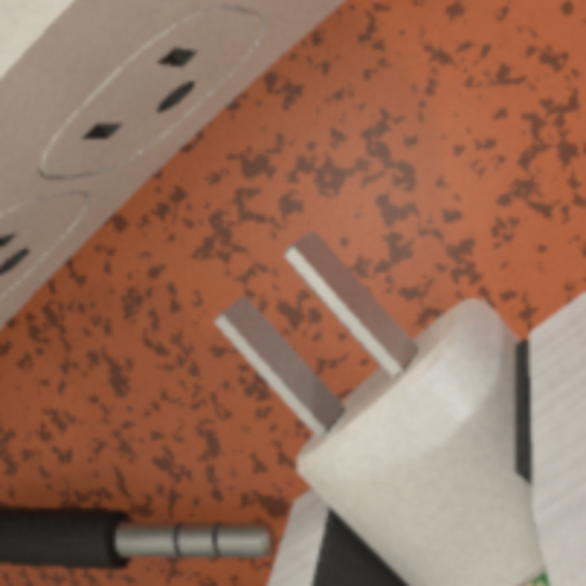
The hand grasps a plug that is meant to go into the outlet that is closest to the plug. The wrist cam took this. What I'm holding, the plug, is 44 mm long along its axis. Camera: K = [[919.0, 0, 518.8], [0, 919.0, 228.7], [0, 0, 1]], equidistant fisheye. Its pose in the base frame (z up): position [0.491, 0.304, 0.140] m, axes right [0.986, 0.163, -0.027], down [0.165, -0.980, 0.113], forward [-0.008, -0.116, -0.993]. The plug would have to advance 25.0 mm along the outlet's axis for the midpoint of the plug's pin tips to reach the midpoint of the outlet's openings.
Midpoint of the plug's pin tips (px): [281, 261]
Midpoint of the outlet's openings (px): [157, 95]
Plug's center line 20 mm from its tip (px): [394, 388]
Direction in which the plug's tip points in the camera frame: [-0.66, -0.75, -0.08]
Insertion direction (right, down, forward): [-0.63, -0.77, -0.07]
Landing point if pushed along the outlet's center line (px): [154, 100]
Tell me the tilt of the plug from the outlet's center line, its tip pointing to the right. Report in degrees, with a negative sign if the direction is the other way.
-2
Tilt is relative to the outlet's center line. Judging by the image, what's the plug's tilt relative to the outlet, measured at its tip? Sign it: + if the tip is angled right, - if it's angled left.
-2°
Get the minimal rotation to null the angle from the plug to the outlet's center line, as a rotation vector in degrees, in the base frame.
[0, -1, -2]
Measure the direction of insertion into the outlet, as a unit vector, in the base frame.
[-0.75, 0.66, 0.00]
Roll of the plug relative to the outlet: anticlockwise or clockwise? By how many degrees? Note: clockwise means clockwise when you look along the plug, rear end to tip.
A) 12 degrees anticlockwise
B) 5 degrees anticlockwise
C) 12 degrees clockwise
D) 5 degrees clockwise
A
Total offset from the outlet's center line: 0.9 mm
